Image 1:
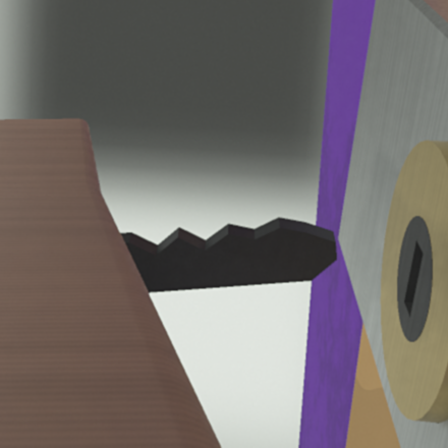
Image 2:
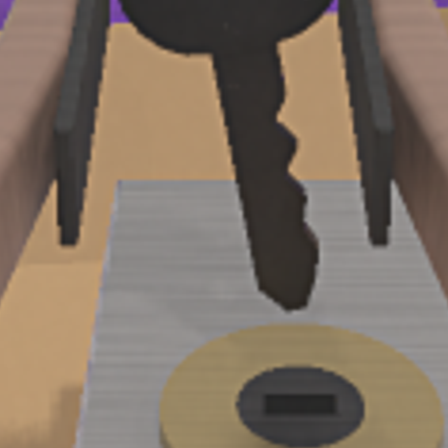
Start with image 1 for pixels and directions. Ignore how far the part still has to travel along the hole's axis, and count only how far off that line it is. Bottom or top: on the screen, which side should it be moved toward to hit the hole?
bottom
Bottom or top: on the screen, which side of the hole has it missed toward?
top
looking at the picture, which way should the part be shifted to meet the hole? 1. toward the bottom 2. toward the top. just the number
1
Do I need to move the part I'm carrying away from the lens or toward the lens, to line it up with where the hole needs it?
I need to move it toward the lens.
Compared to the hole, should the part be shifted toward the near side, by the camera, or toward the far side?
Toward the near side, 6.0 mm.
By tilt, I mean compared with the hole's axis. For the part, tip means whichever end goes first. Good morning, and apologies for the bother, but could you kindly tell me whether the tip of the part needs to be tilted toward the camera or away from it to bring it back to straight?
Away
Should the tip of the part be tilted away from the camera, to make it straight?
Yes
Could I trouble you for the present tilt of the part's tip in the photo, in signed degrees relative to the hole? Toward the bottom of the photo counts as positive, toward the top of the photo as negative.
-9°
